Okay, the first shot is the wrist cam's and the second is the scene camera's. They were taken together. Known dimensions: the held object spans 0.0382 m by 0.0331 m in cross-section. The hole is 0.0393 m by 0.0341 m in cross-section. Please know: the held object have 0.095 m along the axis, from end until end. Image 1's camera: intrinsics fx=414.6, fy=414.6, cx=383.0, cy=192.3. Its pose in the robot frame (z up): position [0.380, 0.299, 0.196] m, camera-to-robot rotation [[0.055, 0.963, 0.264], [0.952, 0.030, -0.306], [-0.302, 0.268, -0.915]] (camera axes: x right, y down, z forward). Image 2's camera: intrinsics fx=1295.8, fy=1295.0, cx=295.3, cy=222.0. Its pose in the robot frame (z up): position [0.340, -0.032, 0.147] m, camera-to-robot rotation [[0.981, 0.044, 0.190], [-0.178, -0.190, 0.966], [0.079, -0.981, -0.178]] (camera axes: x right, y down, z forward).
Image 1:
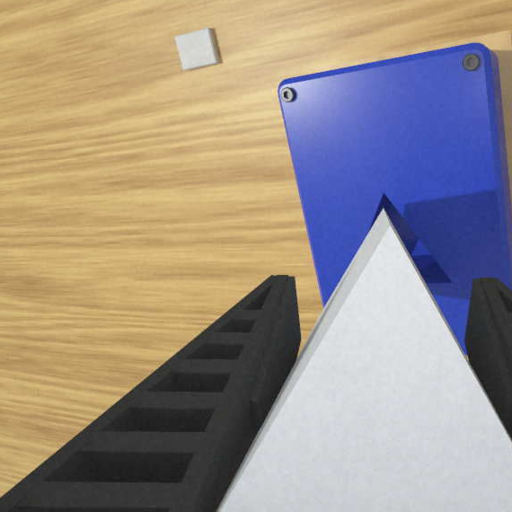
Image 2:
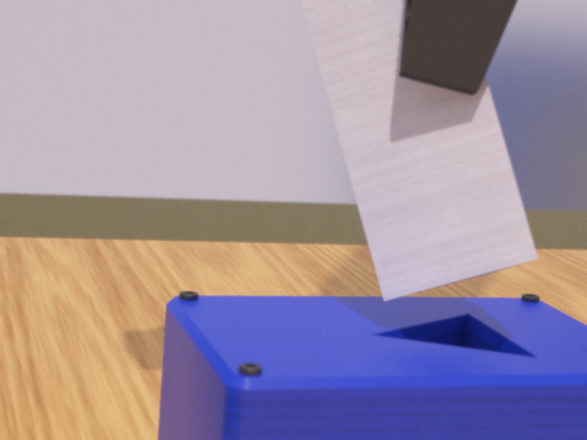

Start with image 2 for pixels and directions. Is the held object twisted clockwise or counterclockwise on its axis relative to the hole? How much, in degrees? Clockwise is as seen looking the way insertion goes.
clockwise, 7.6 degrees

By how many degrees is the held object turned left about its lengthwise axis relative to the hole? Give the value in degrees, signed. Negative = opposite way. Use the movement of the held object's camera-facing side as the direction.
7.6

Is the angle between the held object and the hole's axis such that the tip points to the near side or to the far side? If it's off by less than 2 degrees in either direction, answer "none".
near side

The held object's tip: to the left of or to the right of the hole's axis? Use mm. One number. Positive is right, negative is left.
1

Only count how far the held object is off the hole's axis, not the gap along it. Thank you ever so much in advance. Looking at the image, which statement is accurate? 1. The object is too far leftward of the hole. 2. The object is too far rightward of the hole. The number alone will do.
2

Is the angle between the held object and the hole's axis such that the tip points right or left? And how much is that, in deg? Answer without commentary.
right, 21.6 degrees

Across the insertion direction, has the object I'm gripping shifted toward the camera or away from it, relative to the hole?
It has shifted away from the camera.
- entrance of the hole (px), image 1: (393, 254)
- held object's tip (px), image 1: (382, 276)
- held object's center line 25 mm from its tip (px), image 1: (382, 293)
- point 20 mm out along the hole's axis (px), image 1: (375, 280)
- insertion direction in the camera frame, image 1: [0.30, -0.27, 0.91]
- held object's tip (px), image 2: (470, 277)
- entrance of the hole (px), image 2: (459, 334)
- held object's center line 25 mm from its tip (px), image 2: (442, 178)
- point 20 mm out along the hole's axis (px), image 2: (467, 254)
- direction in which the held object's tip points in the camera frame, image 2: [0.26, 0.96, -0.09]
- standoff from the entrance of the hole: 14 mm
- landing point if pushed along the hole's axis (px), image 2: (464, 334)
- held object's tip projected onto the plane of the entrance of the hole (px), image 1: (394, 258)
